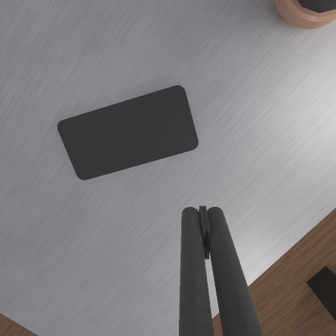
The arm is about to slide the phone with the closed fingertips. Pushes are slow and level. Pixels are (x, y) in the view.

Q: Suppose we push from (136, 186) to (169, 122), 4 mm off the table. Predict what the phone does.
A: It slides, and turns counterclockwise by about 25° (seen from above).
